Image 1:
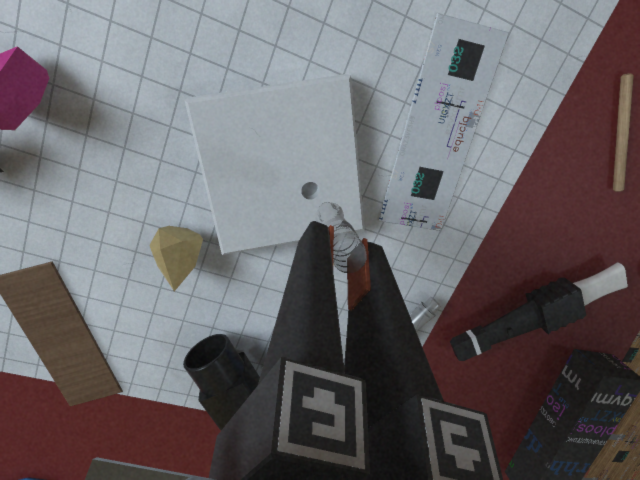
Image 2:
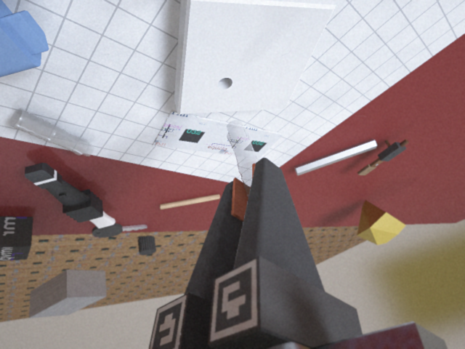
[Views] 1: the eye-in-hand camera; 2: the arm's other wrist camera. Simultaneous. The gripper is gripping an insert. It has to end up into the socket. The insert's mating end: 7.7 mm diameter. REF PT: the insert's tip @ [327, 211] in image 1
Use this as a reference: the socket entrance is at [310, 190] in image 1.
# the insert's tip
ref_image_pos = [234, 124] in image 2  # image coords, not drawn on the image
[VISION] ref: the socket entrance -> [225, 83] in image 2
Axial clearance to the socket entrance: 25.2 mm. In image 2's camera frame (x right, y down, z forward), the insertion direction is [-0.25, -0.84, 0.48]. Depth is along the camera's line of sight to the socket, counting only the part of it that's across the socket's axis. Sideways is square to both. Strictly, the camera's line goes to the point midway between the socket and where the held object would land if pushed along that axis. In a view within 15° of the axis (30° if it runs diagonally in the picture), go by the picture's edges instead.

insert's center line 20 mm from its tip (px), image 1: [336, 229]
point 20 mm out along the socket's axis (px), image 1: [317, 205]
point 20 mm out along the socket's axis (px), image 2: [234, 112]
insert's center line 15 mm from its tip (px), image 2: [243, 149]
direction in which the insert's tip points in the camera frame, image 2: [-0.28, -0.83, 0.48]
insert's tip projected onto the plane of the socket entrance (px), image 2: [221, 88]
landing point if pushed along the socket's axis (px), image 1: [317, 192]
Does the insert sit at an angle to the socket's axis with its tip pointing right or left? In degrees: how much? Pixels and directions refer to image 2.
1.7 degrees left
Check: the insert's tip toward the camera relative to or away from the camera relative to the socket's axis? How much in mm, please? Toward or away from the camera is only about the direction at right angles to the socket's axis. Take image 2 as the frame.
2.3 mm away
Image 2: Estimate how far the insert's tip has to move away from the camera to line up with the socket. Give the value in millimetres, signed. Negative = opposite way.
-2.3
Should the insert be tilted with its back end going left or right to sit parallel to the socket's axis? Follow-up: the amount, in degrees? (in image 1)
0.3 degrees right
